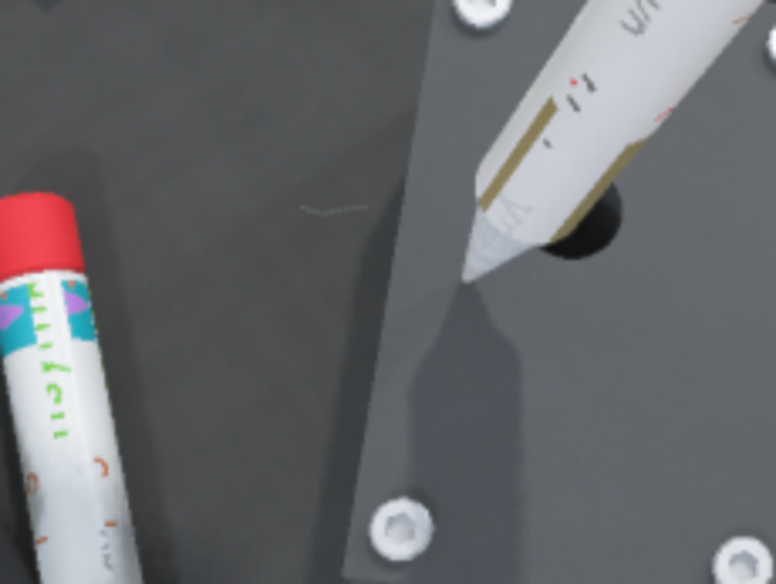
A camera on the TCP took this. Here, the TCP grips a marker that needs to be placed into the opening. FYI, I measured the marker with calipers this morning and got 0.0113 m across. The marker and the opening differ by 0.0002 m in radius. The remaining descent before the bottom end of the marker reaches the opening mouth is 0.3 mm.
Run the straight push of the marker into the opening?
Not yet. Tilt the marker's upper end 19° to the left and 7° nearer to the camera, pivoting on its leading end. Shift the marker 12 mm to the right and 7 mm further from the camera. Then slide it straight in.
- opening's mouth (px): (571, 210)
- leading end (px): (467, 277)
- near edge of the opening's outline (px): (576, 259)
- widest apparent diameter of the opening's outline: 102 px
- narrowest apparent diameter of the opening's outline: 97 px
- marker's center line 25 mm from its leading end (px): (536, 184)
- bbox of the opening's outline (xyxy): [520, 162, 622, 259]
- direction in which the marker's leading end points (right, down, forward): [-0.43, 0.36, 0.83]
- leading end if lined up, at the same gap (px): (571, 209)
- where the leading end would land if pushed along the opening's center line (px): (467, 278)
